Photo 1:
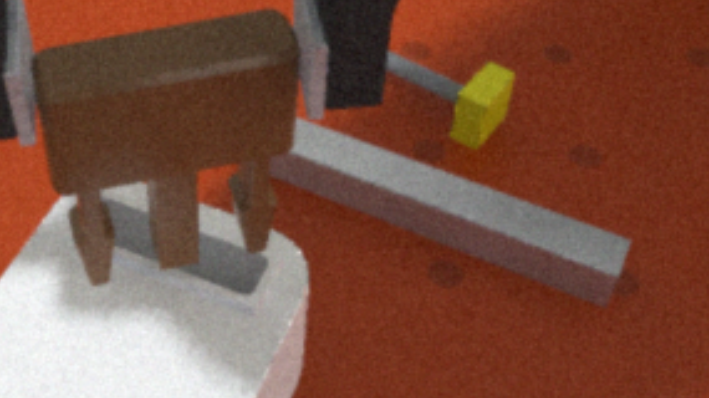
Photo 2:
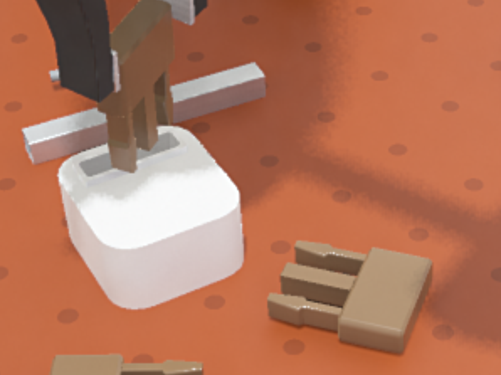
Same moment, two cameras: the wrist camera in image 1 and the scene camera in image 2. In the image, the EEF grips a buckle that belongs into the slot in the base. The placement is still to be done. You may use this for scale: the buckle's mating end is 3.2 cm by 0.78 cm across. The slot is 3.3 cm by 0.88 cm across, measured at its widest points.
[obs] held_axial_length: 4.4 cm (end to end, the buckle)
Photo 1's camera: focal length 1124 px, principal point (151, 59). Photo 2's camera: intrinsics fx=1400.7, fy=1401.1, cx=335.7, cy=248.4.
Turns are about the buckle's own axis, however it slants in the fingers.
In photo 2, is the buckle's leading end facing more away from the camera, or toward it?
Away
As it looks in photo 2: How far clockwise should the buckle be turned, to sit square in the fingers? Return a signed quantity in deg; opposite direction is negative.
9.1
